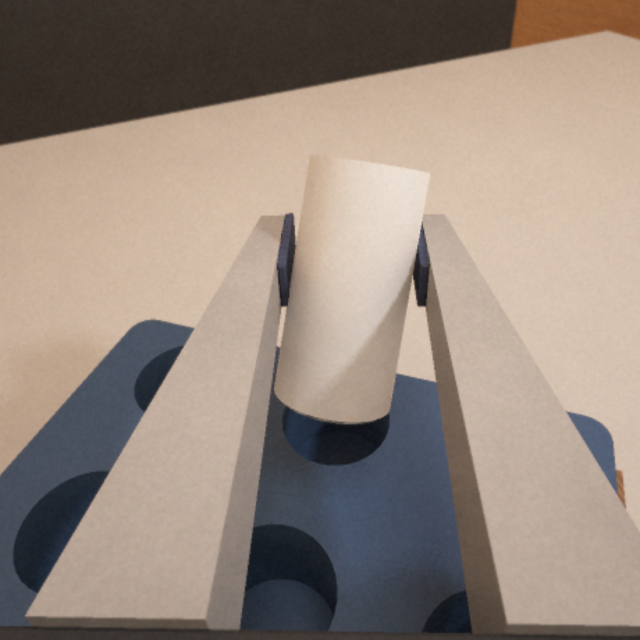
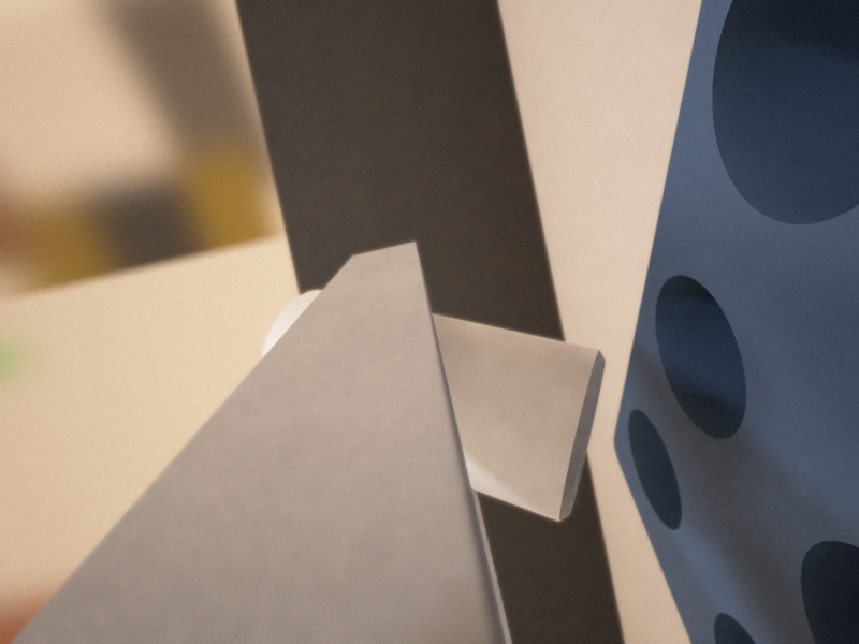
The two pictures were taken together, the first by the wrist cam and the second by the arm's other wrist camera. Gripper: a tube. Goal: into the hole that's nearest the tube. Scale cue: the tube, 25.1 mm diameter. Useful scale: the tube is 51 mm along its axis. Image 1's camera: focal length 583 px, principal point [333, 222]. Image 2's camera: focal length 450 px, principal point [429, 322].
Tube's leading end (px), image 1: [331, 400]
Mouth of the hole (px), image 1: [335, 417]
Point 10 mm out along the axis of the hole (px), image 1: [334, 390]
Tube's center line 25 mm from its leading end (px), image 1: [349, 286]
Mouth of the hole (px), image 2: [693, 355]
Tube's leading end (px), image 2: [588, 435]
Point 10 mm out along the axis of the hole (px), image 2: [631, 367]
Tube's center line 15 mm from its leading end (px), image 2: [489, 407]
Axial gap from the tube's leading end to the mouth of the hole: 21 mm
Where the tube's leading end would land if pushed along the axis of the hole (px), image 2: [741, 408]
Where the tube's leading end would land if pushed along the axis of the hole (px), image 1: [333, 462]
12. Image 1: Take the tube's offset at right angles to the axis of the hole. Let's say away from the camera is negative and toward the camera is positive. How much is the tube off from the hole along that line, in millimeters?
+13 mm
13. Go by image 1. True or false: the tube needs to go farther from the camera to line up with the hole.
True
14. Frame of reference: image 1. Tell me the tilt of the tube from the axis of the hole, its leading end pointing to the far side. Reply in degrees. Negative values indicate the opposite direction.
-28
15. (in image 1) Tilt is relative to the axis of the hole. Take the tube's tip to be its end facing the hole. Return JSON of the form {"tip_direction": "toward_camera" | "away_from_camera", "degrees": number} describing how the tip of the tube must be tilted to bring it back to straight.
{"tip_direction": "away_from_camera", "degrees": 28}
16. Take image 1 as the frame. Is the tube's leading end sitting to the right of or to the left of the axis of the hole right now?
Left
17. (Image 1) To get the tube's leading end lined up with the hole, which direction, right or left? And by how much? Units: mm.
1 mm right
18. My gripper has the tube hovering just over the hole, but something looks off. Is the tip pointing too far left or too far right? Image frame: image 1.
Too far left.
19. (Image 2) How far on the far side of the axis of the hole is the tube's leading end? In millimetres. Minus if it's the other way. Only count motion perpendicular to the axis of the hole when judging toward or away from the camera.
-9
